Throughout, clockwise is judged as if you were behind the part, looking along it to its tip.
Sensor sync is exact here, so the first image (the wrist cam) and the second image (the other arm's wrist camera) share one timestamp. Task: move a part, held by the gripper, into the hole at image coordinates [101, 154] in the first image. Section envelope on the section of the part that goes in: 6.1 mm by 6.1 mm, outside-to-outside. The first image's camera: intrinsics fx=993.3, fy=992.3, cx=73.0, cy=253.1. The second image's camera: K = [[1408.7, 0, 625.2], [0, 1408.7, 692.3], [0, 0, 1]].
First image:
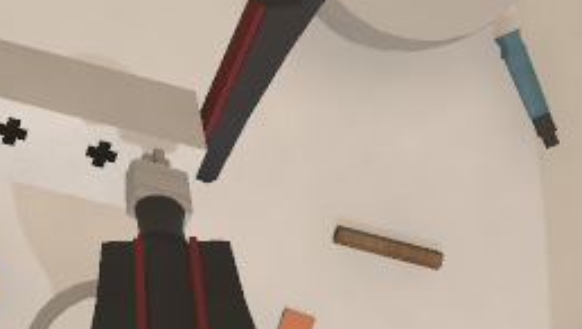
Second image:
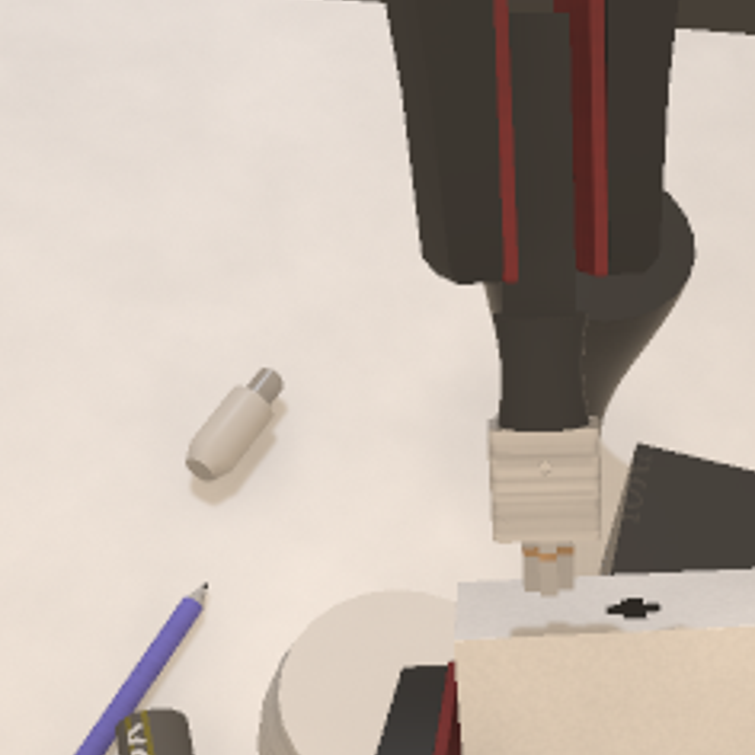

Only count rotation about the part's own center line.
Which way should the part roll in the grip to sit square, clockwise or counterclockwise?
counterclockwise
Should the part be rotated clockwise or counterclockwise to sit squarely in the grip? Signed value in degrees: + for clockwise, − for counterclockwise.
-19
